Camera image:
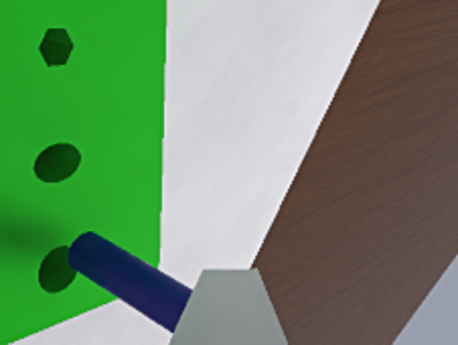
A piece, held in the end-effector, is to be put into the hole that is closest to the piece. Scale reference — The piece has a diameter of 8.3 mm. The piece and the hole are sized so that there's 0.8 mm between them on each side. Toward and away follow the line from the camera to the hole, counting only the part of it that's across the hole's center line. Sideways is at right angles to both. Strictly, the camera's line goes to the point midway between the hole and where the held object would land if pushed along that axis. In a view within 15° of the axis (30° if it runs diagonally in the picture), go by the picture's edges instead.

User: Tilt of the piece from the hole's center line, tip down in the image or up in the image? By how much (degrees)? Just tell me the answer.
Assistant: 4 degrees up
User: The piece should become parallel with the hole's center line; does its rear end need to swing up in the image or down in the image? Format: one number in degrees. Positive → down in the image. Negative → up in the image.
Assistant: -4
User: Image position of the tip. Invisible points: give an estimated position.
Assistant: x=85, y=251
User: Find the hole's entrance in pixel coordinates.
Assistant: x=59, y=269
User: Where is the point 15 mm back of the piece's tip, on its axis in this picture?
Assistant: x=132, y=280
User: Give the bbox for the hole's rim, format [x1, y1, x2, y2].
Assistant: [38, 245, 78, 293]
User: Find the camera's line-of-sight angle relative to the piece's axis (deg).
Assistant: 44
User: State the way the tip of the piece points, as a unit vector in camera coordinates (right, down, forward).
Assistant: [-0.72, -0.28, 0.64]
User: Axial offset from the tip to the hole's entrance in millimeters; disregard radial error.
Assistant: 3.8 mm
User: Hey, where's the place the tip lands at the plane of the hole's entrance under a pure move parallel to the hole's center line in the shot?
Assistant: x=73, y=245
